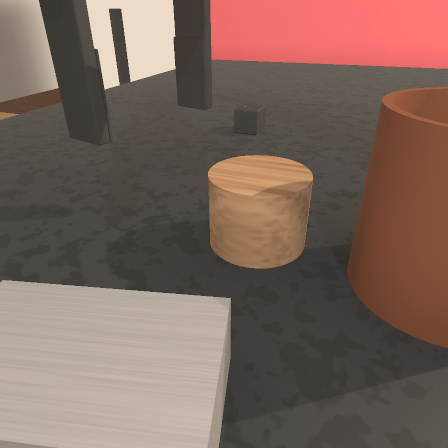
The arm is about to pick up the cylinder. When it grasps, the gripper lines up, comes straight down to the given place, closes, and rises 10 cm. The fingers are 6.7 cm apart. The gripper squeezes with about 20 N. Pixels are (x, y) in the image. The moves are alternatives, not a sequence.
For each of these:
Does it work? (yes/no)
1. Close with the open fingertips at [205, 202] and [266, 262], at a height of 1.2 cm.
yes
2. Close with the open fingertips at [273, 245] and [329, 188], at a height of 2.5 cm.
no
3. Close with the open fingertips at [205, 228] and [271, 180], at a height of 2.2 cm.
yes
